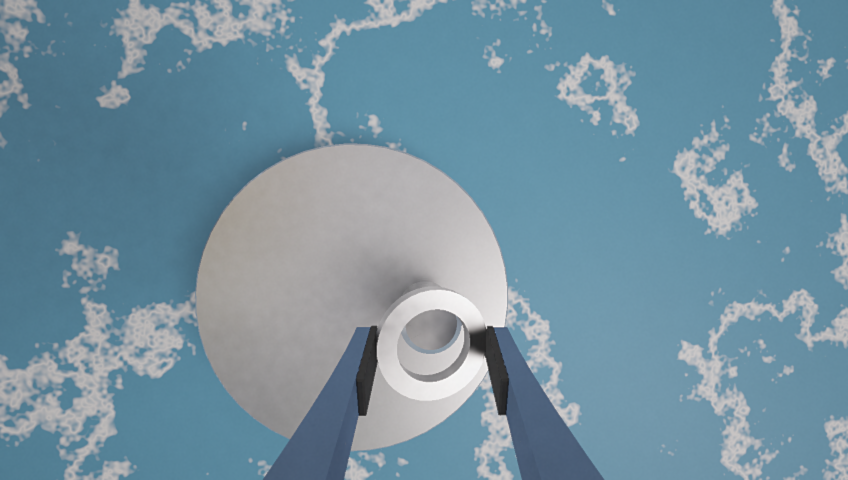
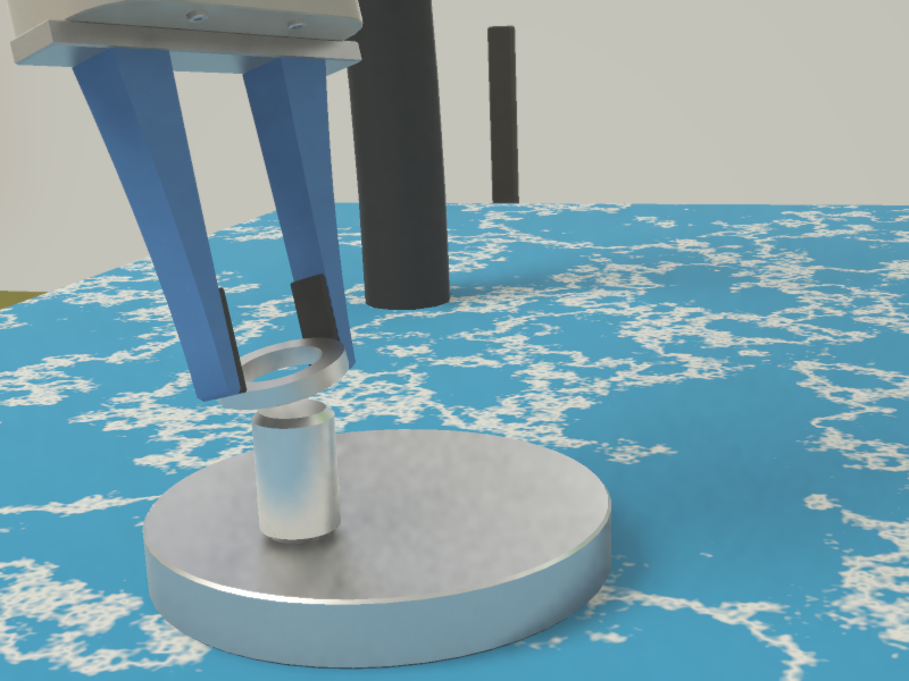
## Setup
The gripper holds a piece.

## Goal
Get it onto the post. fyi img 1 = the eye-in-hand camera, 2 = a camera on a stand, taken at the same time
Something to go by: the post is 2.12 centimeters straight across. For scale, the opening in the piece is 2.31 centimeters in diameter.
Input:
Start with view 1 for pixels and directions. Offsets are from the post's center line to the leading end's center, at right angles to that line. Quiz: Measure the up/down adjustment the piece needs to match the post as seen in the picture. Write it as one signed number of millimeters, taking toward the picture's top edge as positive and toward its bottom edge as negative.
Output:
+3.5 mm

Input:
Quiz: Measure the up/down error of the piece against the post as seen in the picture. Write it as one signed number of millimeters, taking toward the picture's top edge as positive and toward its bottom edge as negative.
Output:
-3.5 mm

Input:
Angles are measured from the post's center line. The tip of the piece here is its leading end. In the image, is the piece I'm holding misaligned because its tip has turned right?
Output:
No

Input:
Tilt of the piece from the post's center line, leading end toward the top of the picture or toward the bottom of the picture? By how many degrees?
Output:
5 deg up

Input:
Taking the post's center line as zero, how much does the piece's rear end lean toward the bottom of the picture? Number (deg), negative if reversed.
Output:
+5

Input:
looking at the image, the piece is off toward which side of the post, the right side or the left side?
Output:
the left side

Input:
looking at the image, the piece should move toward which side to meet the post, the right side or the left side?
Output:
the right side
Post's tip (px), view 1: [431, 324]
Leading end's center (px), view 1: [429, 340]
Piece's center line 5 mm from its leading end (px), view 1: [434, 345]
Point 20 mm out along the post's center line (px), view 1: [437, 341]
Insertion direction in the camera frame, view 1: [-0.08, -0.03, 1.00]
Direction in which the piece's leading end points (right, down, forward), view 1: [-0.26, -0.12, 0.96]
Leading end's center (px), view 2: [283, 382]
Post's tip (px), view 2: [292, 408]
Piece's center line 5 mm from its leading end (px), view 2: [278, 364]
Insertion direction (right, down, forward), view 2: [0.04, 0.97, 0.24]
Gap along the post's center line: 6.3 mm
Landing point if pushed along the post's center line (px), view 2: [285, 405]
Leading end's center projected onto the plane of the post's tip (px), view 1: [428, 334]

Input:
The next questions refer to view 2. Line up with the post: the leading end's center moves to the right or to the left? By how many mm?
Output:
1.7 mm right
